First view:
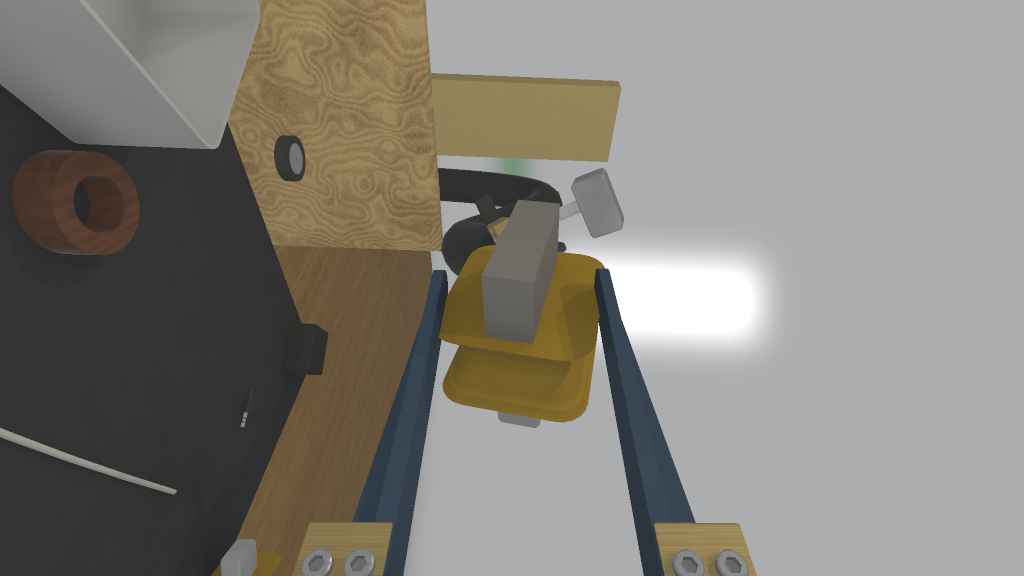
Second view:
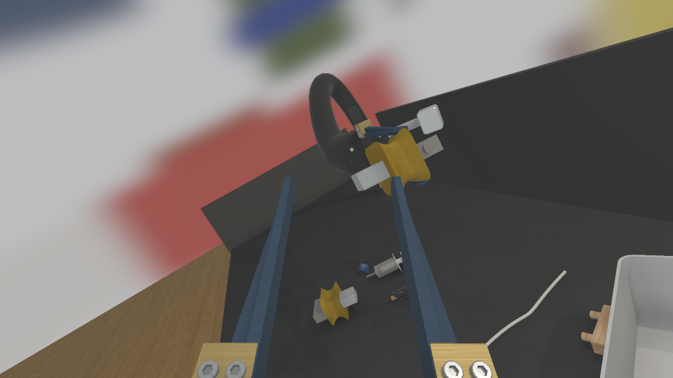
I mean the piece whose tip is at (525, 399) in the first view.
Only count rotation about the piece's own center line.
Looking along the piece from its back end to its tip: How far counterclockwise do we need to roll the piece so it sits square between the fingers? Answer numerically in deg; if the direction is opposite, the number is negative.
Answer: 13
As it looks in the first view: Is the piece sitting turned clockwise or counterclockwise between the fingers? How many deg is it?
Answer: Clockwise, 13°
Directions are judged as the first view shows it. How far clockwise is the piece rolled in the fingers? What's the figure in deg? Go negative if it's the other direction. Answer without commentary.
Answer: 13
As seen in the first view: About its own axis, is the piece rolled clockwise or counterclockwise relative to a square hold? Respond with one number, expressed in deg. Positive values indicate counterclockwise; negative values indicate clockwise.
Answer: -13
